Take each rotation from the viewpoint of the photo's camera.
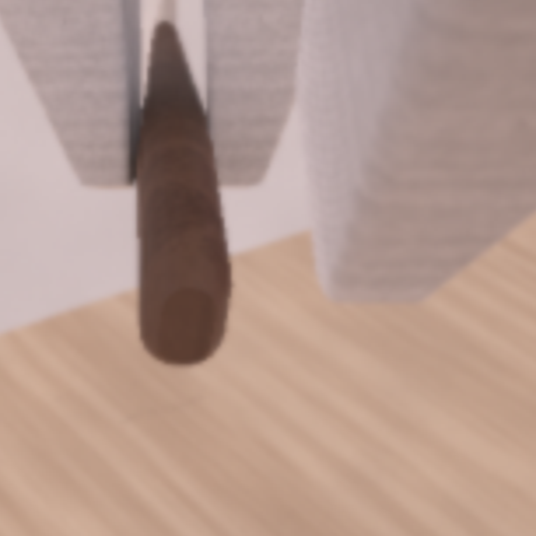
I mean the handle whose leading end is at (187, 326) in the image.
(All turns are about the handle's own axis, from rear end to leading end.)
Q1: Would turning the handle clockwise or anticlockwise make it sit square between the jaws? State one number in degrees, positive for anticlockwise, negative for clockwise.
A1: 9
